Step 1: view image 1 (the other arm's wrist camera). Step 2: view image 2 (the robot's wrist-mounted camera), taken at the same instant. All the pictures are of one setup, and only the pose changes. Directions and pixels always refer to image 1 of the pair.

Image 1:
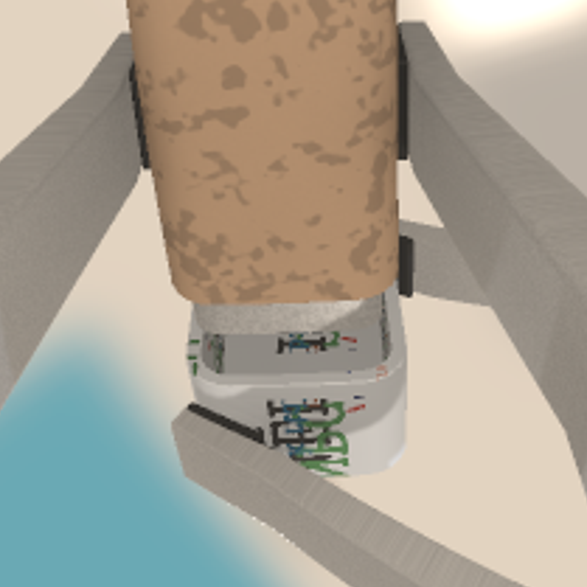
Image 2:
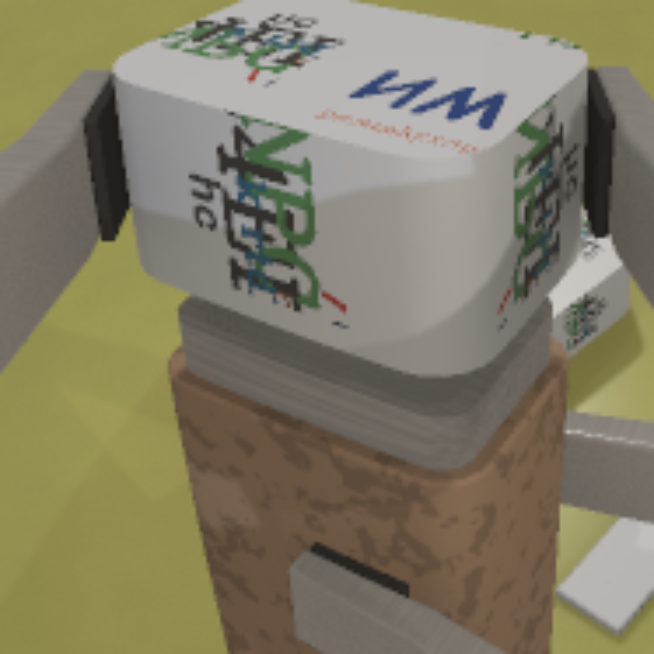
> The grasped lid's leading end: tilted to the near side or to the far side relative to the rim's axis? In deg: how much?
near side, 0.3°

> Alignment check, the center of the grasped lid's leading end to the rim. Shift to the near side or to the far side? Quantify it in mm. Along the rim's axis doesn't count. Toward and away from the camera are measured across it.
near side, 0.1 mm

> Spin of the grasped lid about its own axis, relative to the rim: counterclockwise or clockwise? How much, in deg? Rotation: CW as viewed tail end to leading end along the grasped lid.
0.0°
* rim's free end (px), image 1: (288, 246)
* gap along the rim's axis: 8.6 mm

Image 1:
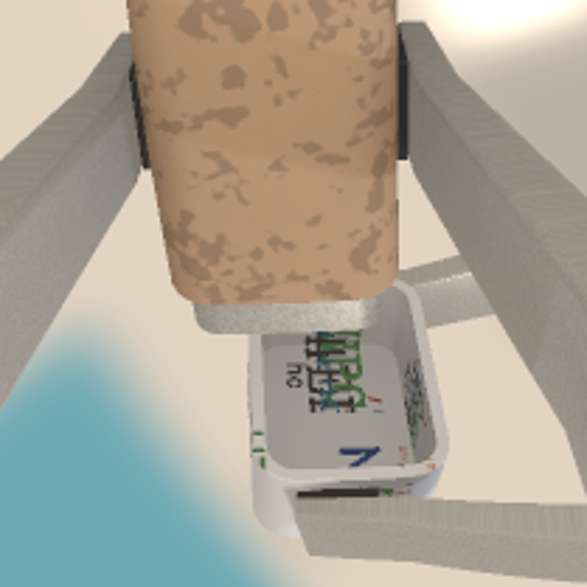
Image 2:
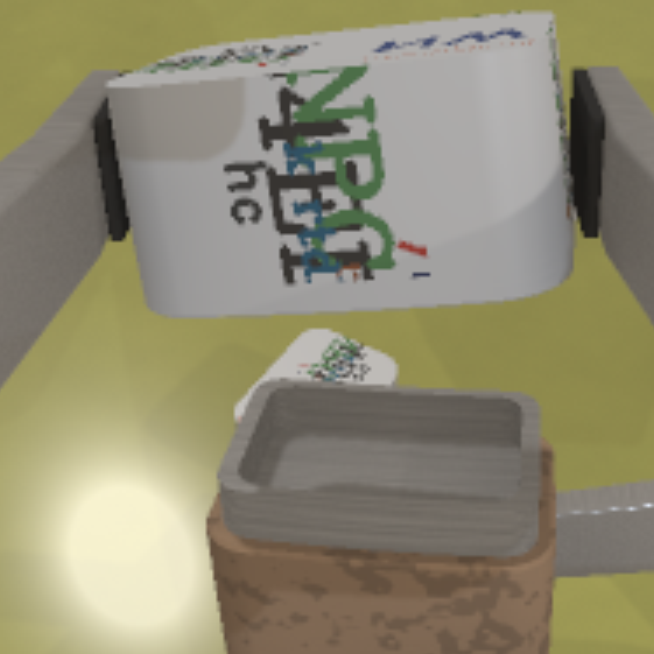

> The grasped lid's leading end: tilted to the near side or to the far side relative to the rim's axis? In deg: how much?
near side, 8.4°

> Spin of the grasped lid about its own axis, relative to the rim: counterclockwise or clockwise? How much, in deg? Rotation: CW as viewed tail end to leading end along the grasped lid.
clockwise, 2.6°
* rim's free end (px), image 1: (288, 246)
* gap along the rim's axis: 32.4 mm

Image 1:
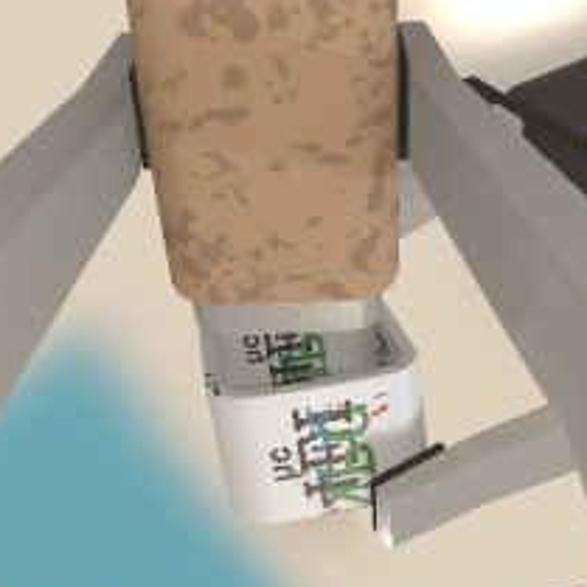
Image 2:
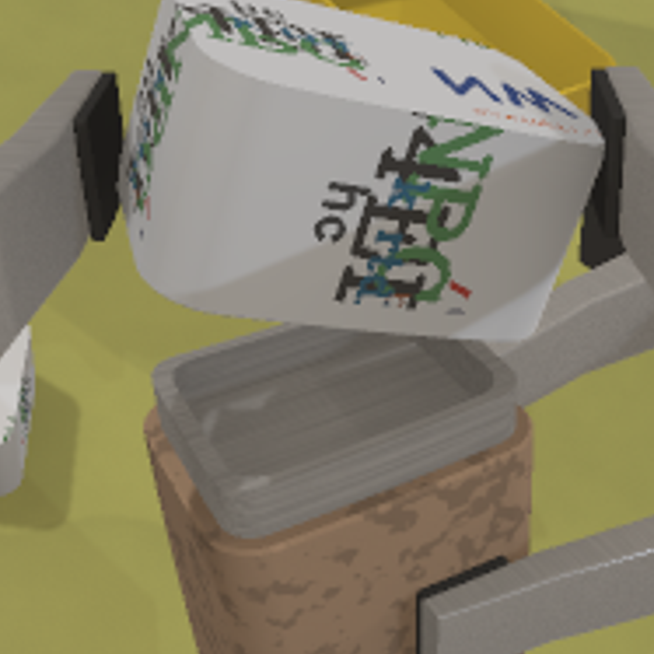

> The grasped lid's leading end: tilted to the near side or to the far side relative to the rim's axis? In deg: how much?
far side, 20.1°

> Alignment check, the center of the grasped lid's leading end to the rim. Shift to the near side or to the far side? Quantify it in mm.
0.0 mm

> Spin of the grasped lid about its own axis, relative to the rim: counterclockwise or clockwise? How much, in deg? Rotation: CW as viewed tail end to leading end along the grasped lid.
clockwise, 10.0°
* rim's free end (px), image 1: (288, 246)
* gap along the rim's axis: 19.8 mm
